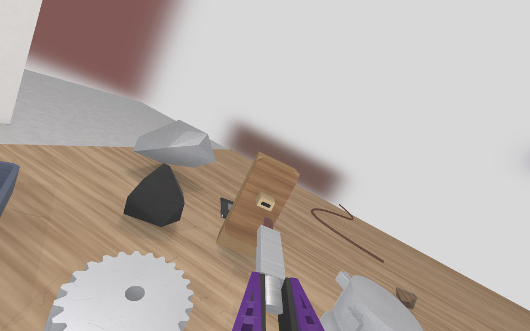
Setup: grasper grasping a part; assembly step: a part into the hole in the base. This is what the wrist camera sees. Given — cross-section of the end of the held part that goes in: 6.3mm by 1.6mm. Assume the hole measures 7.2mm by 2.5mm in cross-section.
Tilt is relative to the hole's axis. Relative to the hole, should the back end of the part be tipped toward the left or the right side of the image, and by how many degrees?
Toward the right side, 3 degrees
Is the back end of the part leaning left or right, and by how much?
Left, 3°
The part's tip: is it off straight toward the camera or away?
Toward, by 8°.
